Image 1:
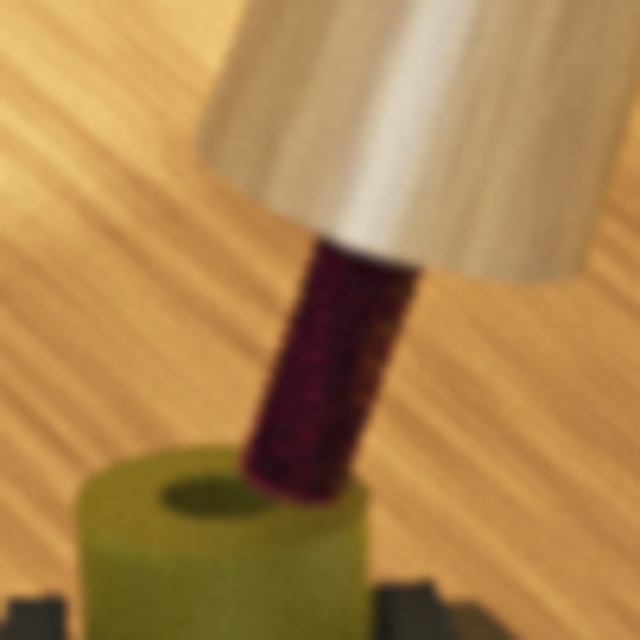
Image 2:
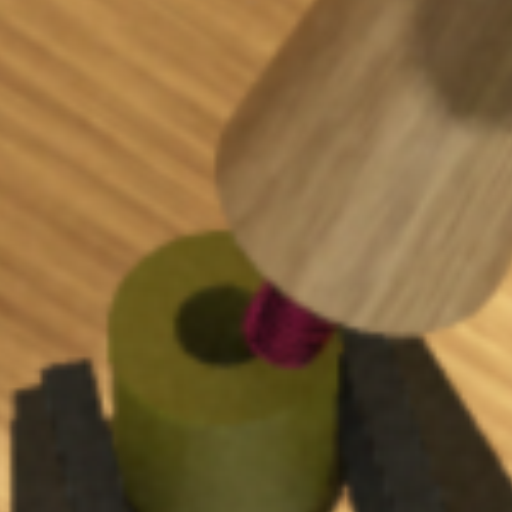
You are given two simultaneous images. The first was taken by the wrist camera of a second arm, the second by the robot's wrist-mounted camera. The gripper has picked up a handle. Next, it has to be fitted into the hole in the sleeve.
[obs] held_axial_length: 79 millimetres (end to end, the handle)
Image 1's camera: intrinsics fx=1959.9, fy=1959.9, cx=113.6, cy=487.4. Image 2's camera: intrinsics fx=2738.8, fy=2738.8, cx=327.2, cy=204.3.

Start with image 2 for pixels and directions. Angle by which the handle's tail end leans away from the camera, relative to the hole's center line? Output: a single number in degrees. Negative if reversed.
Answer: 1
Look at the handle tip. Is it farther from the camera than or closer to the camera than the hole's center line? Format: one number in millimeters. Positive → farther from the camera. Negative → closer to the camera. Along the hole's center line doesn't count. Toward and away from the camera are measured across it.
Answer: -2
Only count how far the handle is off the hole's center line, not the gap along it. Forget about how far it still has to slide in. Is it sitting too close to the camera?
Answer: Yes
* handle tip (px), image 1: (289, 481)
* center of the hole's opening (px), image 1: (221, 495)
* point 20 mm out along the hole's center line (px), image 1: (215, 221)
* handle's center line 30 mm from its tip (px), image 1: (435, 65)
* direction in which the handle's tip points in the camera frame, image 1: [-0.27, 0.87, 0.41]
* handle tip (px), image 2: (282, 333)
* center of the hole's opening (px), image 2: (224, 325)
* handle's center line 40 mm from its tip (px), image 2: (452, 62)
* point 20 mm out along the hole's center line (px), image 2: (224, 194)
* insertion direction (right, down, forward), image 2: [-0.03, 0.59, 0.81]
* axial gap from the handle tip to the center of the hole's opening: 2 mm
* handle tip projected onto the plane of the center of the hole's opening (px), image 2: (281, 348)
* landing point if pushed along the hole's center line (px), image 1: (289, 512)
